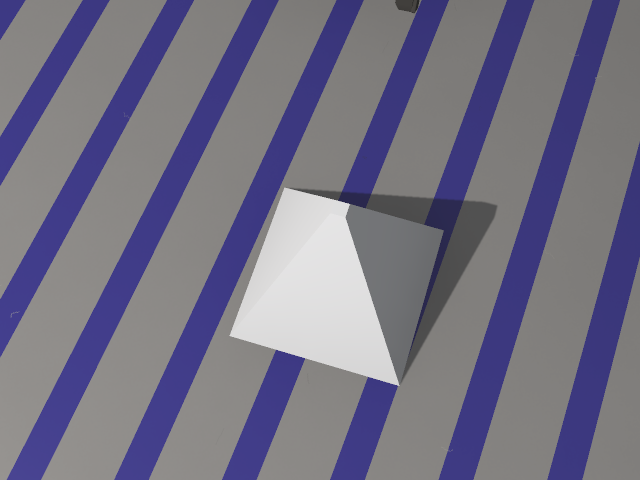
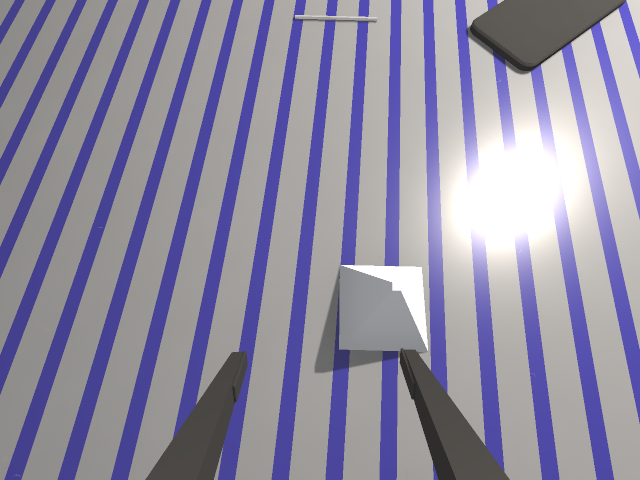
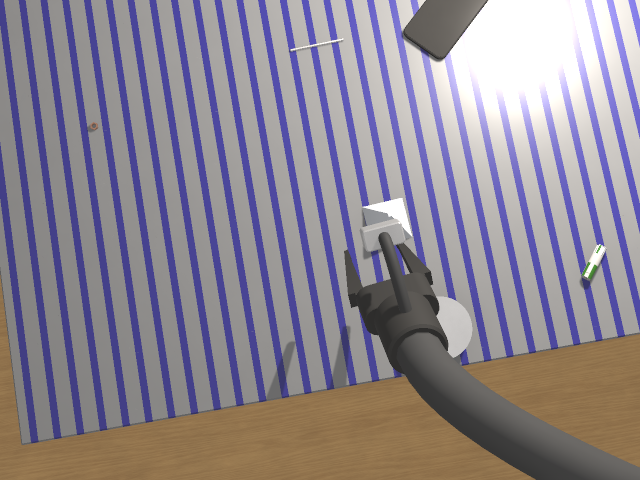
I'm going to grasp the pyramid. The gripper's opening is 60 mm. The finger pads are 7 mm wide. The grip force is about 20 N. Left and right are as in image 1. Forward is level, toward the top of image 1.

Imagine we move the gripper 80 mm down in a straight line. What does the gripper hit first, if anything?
Nothing
